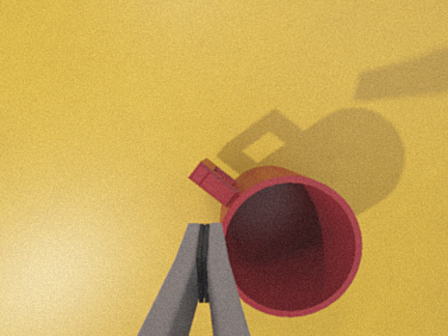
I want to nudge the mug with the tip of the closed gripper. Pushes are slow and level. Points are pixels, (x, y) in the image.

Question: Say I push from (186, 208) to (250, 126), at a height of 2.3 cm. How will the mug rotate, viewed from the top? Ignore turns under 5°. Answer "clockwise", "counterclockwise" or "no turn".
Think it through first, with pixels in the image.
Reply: In the image, it goes mostly up.
The center of mass is at (268, 219). Projected to the push's height, it's at (265, 214).
The push's line passes left of the center of mass.
Pushing up, left of the center of mass, turns it clockwise.
Answer: clockwise
